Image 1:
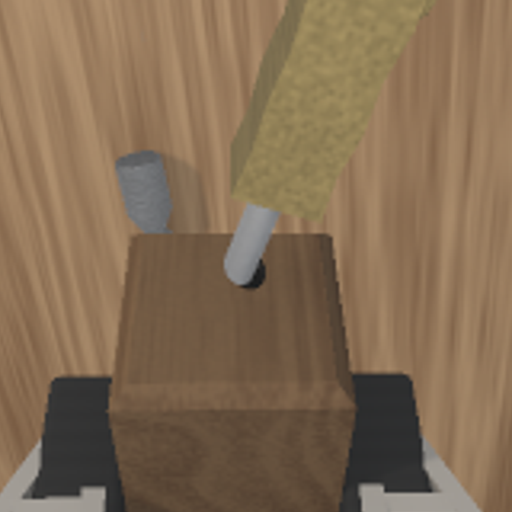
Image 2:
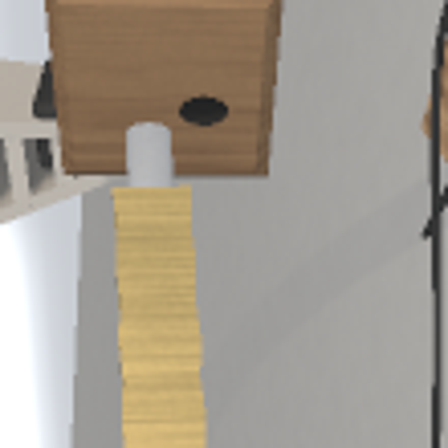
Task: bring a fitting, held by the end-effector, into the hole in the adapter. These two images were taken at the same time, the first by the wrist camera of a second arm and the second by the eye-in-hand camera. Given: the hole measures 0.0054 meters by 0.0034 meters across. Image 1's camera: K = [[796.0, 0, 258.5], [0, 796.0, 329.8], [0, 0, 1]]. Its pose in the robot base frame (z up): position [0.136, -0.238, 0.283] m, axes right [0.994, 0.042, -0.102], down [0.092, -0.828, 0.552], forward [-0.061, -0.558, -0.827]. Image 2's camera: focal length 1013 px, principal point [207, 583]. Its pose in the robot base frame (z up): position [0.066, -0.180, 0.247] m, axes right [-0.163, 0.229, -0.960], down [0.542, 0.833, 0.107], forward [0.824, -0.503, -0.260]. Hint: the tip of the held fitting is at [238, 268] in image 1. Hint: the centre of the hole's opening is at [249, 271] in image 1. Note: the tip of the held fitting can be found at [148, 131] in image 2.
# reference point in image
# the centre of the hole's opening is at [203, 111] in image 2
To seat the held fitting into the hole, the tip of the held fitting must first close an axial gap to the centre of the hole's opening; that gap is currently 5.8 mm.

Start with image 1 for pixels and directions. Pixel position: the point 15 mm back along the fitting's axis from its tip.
[297, 127]
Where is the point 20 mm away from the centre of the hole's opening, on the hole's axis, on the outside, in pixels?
[251, 93]
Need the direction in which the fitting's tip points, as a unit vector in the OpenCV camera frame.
[-0.33, 0.69, 0.64]
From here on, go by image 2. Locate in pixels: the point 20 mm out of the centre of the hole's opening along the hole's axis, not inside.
[206, 229]
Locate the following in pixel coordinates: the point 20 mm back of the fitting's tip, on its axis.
[157, 302]
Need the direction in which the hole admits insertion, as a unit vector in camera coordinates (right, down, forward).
[-0.01, -0.84, 0.55]
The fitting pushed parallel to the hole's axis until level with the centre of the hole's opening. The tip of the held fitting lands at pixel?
[149, 99]
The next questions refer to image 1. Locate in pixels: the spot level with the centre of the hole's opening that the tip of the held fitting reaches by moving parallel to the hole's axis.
[238, 313]
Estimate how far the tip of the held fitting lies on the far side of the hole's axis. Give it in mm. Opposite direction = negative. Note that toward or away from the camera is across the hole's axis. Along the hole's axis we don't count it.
-6.0
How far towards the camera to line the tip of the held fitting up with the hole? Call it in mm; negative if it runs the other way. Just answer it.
-6.0
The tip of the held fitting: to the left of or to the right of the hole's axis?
left
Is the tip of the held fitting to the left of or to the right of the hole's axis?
left
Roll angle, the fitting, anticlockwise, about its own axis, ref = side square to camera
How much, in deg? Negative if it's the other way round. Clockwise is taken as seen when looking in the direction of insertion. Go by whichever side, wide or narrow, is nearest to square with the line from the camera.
15
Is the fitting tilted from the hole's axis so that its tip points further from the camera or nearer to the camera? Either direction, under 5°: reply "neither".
neither
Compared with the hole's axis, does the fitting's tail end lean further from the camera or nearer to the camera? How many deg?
further, 4°
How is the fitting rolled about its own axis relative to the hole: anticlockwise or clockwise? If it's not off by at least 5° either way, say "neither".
neither
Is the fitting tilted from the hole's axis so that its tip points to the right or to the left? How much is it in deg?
left, 18°
